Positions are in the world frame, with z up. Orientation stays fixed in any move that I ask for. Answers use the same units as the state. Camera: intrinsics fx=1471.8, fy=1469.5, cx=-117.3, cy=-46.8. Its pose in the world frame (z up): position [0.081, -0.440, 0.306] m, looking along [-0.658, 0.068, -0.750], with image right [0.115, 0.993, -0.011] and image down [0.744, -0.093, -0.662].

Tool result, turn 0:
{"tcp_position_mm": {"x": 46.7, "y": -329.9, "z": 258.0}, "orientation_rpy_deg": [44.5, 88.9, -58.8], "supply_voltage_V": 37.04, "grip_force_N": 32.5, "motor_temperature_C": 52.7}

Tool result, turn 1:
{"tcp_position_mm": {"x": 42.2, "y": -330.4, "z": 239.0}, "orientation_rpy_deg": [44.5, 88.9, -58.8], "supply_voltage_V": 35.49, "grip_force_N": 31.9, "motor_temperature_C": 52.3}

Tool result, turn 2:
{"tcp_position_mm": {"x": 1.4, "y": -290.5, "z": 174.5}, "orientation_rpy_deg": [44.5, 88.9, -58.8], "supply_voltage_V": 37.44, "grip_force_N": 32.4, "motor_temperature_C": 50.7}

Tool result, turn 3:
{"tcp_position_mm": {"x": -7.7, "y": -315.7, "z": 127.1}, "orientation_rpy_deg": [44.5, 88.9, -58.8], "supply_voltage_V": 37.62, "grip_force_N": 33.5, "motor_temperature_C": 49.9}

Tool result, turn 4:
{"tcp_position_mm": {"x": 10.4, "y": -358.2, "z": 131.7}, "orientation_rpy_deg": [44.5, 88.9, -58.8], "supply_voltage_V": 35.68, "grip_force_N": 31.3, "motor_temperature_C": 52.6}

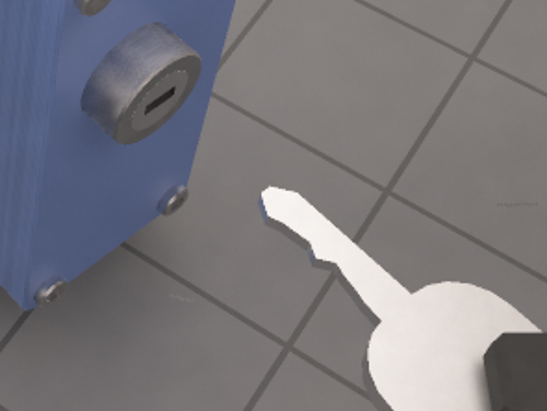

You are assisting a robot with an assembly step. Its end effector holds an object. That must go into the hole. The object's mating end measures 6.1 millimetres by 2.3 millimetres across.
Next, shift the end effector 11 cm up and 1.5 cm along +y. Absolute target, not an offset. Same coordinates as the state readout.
{"x": 10.4, "y": -343.2, "z": 241.7}
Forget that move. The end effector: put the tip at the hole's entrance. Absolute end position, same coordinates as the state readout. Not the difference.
{"x": -16.1, "y": -364.6, "z": 118.3}
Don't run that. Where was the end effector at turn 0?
{"x": 46.7, "y": -329.9, "z": 258.0}
